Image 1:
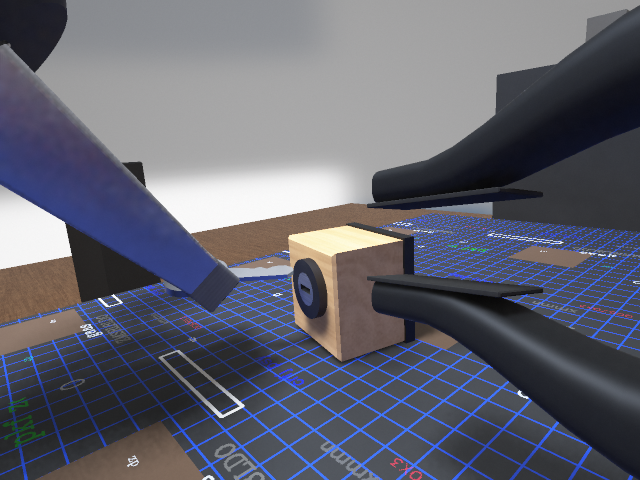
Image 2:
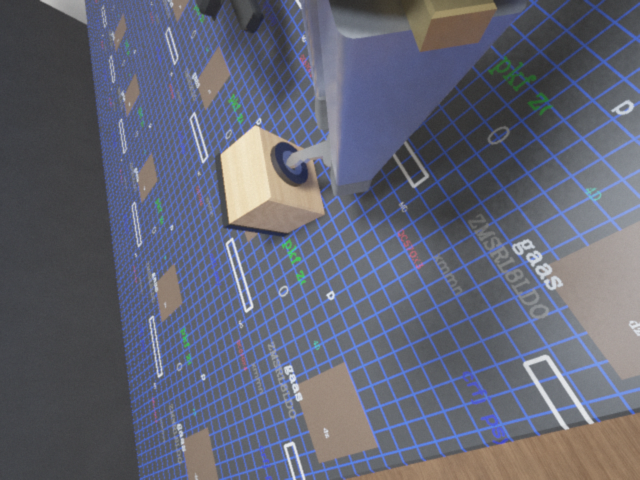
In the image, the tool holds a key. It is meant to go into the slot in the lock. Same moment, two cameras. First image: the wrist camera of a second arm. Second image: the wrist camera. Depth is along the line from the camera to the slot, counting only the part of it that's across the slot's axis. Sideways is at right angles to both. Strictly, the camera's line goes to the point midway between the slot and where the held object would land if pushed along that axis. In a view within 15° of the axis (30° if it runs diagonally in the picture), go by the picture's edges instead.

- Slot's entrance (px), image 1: (305, 289)
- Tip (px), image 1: (293, 270)
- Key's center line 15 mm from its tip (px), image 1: (258, 272)
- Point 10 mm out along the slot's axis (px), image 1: (284, 294)
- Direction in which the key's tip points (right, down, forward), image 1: [0.98, -0.04, 0.21]
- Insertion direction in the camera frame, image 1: [0.88, -0.16, 0.44]
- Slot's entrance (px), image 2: (292, 162)
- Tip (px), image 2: (287, 163)
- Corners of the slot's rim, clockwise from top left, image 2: (289, 154), (292, 156), (295, 170), (292, 169)
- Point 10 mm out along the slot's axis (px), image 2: (305, 154)
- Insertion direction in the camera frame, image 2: [-0.75, 0.33, 0.57]
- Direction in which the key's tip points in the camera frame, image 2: [-0.73, 0.08, 0.67]
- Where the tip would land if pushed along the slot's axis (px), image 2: (283, 165)
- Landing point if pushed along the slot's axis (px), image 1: (299, 269)

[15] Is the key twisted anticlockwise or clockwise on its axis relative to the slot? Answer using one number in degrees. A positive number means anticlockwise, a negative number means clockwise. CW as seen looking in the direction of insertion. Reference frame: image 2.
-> -14.9

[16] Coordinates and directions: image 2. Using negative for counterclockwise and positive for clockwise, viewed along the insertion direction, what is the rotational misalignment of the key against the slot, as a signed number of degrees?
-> +14.9°

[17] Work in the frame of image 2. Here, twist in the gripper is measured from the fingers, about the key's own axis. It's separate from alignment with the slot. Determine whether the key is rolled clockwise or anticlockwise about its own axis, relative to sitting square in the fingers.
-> Clockwise

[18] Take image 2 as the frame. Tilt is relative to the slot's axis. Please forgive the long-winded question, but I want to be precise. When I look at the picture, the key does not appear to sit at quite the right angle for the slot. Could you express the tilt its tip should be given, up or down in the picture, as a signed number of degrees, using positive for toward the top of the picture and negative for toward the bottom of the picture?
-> -9.9°

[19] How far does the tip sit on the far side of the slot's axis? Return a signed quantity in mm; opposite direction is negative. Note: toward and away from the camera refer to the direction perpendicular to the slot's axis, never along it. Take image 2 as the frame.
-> -9.0

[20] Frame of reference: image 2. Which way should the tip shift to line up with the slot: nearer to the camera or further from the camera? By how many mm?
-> Further, 9.0 mm

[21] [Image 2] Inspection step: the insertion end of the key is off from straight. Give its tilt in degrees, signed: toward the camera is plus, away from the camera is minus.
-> -12.5°

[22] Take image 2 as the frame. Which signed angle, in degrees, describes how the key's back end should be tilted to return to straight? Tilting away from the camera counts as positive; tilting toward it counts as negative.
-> +12.5°

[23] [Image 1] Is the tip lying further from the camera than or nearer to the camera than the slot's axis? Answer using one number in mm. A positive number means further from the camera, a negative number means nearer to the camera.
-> 1.6

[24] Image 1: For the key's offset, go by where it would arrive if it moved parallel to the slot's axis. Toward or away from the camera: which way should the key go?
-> Toward the camera
